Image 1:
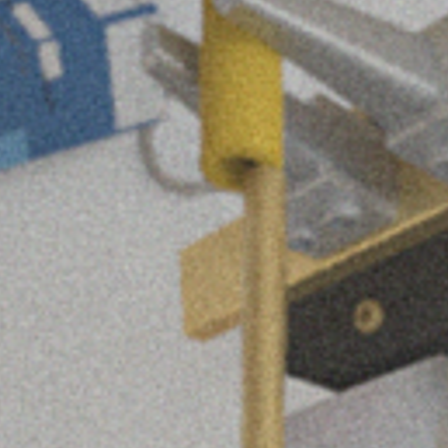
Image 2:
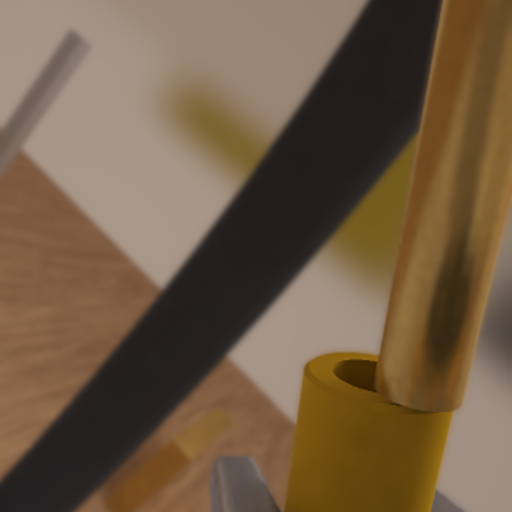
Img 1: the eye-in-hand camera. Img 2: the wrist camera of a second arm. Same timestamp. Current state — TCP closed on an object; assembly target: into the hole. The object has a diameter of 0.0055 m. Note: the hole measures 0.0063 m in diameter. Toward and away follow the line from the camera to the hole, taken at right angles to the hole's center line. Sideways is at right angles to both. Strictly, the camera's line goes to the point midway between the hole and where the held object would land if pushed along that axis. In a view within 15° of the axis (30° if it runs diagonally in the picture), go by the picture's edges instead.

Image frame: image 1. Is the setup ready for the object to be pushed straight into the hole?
No. Move the object 3 mm left and 1 mm to the near side. Then push it straight in.
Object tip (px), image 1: (264, 179)
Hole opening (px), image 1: (240, 171)
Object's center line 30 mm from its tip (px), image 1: (263, 408)
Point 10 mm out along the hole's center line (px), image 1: (239, 247)
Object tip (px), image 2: (416, 393)
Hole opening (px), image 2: (376, 376)
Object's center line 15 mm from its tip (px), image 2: (459, 185)
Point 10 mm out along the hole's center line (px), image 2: (398, 252)
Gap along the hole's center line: 0 mm
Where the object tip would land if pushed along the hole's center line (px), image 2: (416, 394)
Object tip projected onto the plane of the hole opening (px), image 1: (264, 178)
